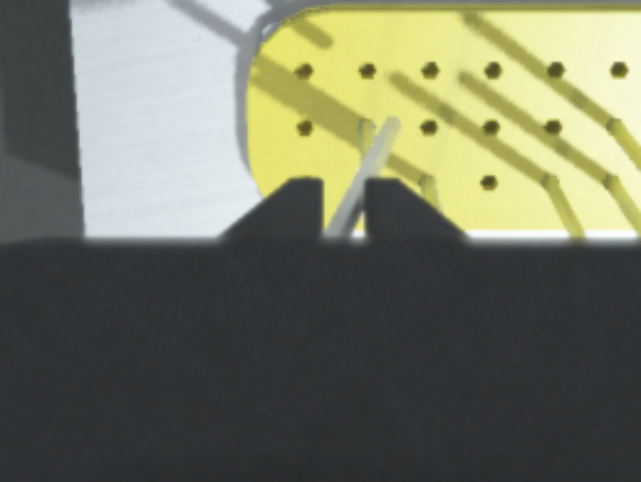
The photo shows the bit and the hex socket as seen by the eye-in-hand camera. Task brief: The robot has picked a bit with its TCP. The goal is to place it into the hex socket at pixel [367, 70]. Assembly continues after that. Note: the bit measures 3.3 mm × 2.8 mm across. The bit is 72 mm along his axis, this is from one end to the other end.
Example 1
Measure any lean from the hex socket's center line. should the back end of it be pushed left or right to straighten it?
right

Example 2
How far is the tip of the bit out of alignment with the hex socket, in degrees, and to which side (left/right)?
7.8 degrees, right

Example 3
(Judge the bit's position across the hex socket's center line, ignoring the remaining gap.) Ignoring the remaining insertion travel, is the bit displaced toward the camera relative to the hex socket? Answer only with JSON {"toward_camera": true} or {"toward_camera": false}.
{"toward_camera": false}

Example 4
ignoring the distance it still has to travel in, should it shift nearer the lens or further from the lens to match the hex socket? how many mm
nearer the lens, 2.8 mm

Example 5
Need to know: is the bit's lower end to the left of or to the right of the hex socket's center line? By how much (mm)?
3.4 mm right

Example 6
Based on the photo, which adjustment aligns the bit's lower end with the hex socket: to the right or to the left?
Left

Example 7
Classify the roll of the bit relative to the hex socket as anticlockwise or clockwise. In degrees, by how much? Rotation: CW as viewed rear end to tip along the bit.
Unclear from this view: probably between 18.0° clockwise and 17.0° anticlockwise. A closer look or another angle would help.

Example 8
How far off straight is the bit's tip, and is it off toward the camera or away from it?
7.9°, away from the camera

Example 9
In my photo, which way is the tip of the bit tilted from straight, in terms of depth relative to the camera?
Away from the camera

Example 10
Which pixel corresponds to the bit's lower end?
[392, 124]

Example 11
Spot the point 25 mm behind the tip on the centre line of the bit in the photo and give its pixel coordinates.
[374, 159]

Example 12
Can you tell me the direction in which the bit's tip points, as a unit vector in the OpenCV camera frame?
[0.15, -0.13, 0.98]

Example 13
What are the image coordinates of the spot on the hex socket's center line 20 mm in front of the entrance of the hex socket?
[369, 102]

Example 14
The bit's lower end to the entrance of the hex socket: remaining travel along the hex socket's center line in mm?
24.3 mm

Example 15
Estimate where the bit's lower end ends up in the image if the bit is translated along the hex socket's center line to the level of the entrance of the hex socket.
[386, 82]

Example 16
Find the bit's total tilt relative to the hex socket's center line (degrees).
11.1
